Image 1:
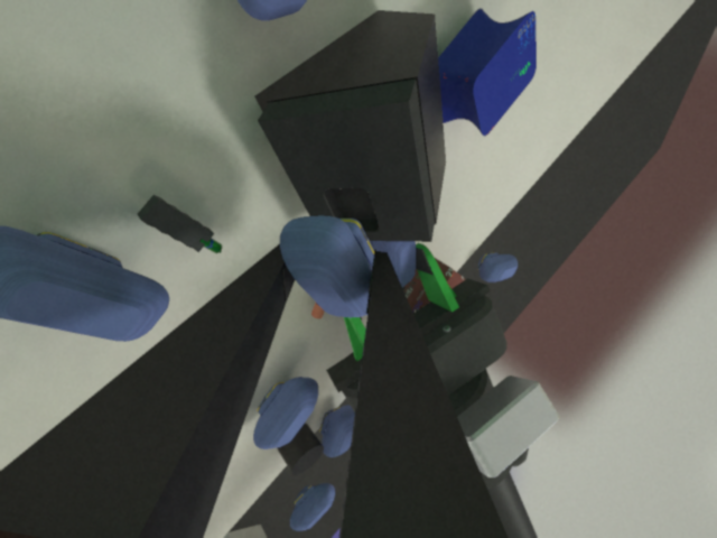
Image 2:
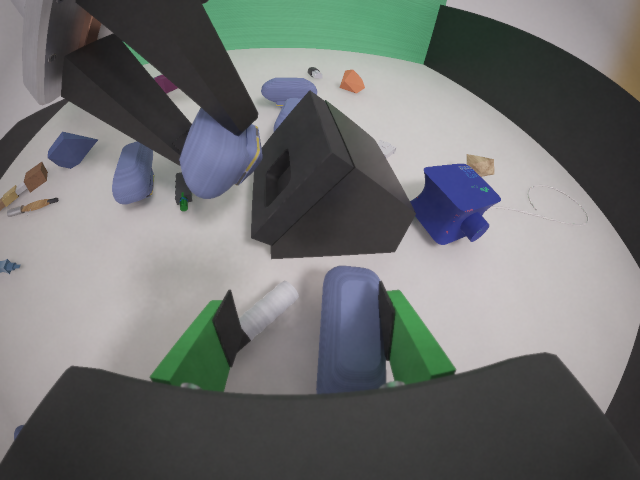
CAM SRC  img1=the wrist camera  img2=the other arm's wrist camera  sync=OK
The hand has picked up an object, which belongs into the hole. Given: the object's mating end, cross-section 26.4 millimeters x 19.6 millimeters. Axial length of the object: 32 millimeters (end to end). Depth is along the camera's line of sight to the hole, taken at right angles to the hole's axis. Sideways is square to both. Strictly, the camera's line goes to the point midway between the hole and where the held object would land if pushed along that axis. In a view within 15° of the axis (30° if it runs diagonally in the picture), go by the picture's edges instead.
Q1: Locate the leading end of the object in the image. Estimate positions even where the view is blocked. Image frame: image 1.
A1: (348, 230)
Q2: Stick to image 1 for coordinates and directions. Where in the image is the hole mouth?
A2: (352, 211)
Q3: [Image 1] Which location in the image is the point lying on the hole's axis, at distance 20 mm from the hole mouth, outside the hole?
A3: (340, 247)
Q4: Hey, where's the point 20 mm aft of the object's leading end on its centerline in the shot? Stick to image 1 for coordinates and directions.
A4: (336, 271)
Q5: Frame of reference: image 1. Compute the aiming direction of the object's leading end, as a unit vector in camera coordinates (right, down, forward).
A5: [0.24, -0.86, 0.44]
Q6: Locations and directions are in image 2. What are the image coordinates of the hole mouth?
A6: (276, 176)
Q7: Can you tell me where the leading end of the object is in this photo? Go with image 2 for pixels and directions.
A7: (256, 158)
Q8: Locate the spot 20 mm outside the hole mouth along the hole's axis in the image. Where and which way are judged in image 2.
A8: (239, 158)
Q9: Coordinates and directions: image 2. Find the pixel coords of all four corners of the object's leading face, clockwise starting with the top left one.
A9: (261, 144), (262, 158), (251, 173), (251, 158)
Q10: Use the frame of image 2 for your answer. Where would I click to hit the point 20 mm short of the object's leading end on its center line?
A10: (216, 141)
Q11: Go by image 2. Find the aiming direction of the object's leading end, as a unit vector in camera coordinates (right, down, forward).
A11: [0.74, 0.25, 0.62]
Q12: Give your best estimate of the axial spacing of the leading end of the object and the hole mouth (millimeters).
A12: 12.5
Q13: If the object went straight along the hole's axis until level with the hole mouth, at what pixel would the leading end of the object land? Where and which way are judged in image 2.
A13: (279, 170)
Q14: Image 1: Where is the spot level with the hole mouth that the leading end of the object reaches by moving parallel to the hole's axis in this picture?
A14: (355, 208)
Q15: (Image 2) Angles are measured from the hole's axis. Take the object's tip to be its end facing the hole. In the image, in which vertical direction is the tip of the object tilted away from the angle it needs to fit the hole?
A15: Up
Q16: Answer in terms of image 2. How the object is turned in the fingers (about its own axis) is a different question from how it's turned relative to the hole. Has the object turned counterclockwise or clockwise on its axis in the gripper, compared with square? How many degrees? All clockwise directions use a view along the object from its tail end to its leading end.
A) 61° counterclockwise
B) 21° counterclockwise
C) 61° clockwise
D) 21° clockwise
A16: B
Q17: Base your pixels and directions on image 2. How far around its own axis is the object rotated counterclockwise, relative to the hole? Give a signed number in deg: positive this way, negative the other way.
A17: 3
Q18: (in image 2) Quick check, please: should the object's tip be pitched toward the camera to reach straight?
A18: Yes
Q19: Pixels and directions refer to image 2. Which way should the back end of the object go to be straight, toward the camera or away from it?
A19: Away from the camera, by 3°.
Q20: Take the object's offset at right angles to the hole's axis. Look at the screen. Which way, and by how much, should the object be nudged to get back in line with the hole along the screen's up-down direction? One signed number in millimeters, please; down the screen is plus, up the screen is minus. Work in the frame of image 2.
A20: +3.2 mm
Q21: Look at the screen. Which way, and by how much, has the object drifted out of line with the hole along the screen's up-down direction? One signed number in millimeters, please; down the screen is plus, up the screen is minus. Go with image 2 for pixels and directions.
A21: -3.2 mm
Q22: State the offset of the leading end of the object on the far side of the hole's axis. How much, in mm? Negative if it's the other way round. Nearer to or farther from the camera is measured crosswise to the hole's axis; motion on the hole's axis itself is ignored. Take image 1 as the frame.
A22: -3.1
